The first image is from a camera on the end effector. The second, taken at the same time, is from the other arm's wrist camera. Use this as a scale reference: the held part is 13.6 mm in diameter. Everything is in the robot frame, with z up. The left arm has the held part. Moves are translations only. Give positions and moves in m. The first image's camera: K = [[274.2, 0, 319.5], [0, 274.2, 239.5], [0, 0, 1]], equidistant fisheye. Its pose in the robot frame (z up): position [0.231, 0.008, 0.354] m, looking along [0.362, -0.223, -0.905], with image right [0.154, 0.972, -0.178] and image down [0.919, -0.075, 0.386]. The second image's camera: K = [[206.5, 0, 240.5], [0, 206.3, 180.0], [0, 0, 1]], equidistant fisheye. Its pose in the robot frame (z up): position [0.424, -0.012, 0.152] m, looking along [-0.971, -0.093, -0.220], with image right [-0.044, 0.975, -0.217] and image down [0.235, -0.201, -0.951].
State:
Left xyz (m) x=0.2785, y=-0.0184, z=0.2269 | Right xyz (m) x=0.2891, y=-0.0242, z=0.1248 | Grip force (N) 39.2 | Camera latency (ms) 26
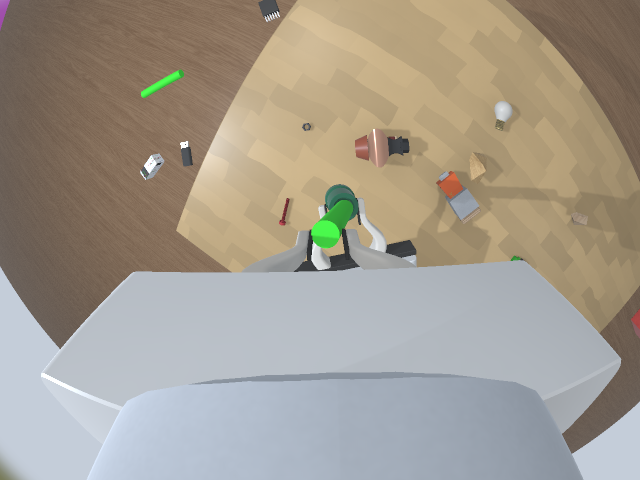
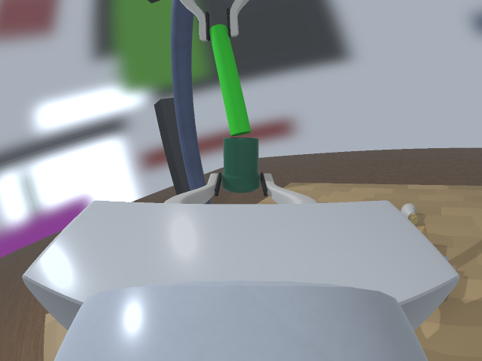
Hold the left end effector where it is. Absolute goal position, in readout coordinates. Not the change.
x=0.2785, y=-0.0184, z=0.2269

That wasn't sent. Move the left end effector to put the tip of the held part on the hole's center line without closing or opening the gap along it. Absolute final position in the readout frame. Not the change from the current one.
x=0.2785, y=-0.0184, z=0.2269
